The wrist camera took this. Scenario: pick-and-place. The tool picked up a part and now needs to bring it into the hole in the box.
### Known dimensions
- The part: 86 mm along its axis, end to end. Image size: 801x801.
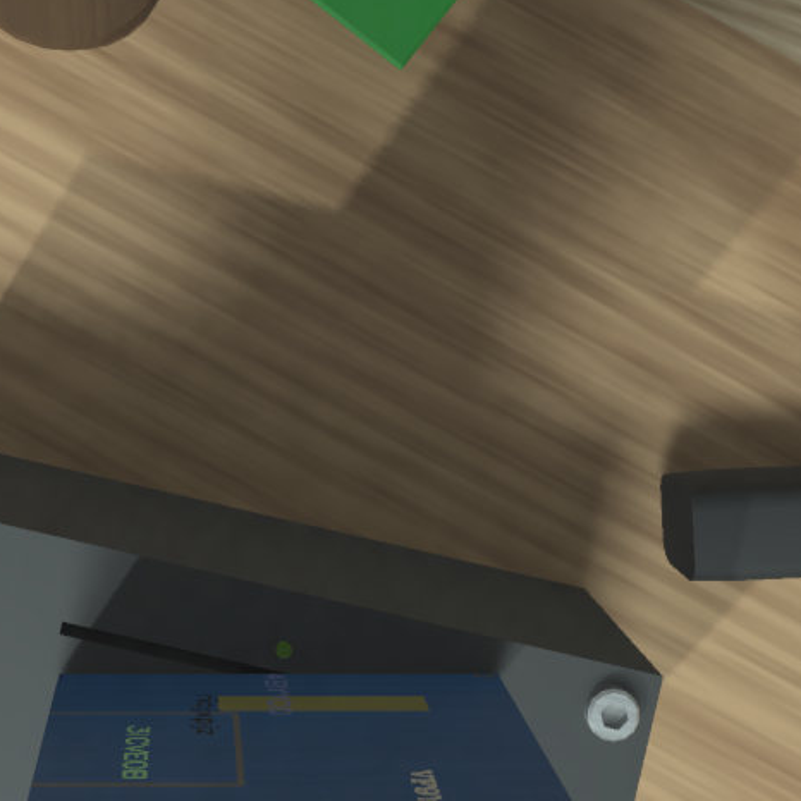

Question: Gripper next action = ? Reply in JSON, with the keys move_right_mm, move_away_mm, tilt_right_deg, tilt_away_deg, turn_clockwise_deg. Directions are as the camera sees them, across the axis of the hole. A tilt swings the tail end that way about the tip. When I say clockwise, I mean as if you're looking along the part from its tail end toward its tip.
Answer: {"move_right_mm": -0.2, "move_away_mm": 0.2, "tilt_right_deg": 0, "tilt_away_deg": 0, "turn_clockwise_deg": 13}

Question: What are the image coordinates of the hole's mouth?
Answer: [277, 677]

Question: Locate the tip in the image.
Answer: [278, 676]

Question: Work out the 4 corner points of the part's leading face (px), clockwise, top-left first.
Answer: [70, 673], [486, 673], [486, 680], [70, 680]

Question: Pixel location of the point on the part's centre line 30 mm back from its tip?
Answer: [296, 784]

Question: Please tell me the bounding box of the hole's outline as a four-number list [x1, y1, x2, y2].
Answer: [64, 622, 489, 733]

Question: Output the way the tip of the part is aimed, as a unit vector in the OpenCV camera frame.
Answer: [0.00, 0.00, 1.00]

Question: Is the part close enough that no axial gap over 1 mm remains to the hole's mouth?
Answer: Yes

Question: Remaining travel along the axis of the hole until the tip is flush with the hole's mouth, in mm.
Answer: 0 mm

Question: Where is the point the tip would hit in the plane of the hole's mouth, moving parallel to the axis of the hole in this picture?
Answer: [278, 676]

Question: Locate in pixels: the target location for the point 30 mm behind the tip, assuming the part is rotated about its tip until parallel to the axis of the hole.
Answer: [296, 784]
